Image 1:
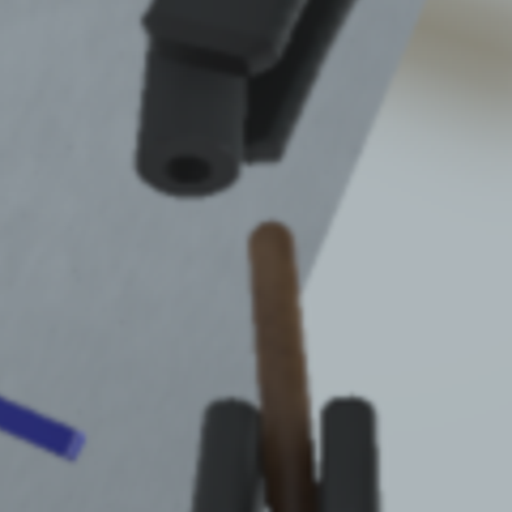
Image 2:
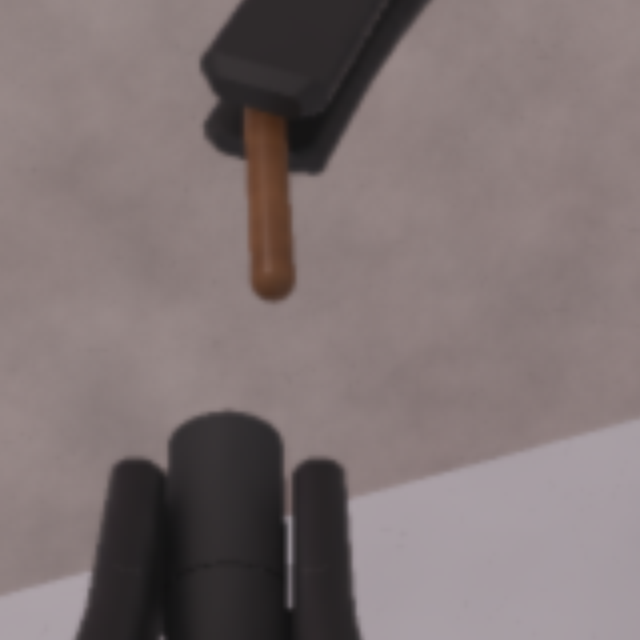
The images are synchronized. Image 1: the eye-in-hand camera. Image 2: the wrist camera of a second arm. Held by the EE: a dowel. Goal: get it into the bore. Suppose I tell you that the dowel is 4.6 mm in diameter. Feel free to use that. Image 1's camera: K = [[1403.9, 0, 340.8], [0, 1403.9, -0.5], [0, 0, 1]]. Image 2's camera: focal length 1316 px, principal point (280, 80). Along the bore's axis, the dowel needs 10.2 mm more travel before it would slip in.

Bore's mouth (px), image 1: (187, 169)
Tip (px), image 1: (269, 224)
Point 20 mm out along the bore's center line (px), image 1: (174, 345)
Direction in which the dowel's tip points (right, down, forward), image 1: [-0.10, -0.74, 0.67]
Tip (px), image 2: (273, 298)
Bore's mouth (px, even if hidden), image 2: (225, 442)
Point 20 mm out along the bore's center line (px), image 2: (224, 282)
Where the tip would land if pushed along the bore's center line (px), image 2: (277, 384)
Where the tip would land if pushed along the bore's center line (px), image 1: (272, 139)

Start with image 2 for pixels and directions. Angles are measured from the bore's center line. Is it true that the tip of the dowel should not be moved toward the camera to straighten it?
No

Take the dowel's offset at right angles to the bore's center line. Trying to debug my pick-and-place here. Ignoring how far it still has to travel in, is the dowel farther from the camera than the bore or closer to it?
Closer

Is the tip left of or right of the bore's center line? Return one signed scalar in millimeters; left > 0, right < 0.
-5

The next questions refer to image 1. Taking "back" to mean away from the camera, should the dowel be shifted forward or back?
back

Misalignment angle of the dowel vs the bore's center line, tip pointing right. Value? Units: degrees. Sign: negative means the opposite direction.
-5

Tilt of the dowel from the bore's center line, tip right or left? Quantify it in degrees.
Left, 5°
